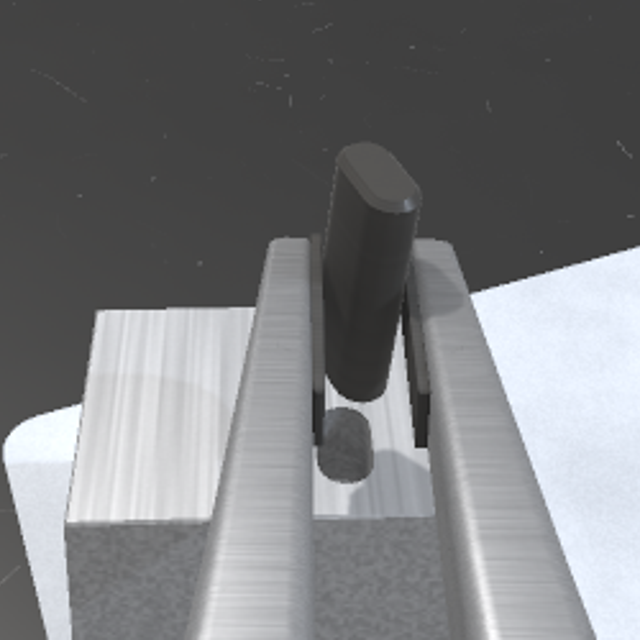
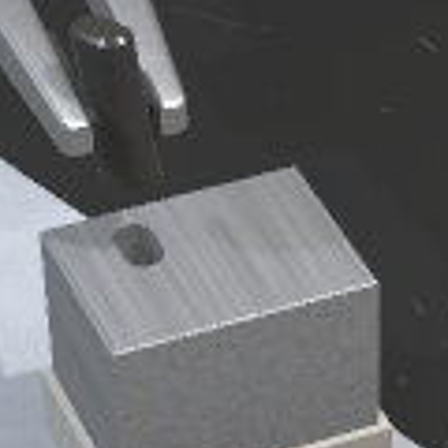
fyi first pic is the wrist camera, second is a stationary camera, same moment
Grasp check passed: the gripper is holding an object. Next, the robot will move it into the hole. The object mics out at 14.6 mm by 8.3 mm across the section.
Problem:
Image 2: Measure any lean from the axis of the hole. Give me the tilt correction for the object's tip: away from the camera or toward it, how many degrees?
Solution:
Away from the camera, 3.1°
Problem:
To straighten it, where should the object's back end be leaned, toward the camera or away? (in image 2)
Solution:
It should be leaned toward the camera.
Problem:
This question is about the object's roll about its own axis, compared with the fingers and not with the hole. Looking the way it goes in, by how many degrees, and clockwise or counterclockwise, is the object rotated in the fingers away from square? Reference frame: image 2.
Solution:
It's rotated 27.1° counterclockwise away from square.
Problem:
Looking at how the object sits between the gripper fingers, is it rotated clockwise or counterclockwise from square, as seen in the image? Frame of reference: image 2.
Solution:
Counterclockwise
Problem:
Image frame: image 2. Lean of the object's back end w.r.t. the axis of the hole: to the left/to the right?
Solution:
left
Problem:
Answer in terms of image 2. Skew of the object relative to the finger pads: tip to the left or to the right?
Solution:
right
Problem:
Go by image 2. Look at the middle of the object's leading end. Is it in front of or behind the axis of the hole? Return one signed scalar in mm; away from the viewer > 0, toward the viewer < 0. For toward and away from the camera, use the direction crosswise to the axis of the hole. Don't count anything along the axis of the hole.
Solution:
1.2
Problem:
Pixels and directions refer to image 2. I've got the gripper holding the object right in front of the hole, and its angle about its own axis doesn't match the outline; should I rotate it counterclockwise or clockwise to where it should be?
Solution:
Rotate it 24.6° clockwise.
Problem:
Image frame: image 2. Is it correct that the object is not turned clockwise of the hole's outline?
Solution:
Yes
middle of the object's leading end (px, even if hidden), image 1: [347, 368]
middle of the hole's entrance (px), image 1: [344, 444]
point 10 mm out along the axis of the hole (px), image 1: [345, 392]
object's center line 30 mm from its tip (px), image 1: [373, 209]
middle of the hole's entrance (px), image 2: [139, 245]
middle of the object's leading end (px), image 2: [132, 181]
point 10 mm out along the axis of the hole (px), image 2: [136, 206]
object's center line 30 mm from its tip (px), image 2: [106, 56]
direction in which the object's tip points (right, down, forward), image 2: [0.09, 0.78, 0.62]
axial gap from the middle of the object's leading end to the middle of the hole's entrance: 15.7 mm
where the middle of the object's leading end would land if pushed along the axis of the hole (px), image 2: [136, 241]
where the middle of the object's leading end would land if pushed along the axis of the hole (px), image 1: [344, 450]
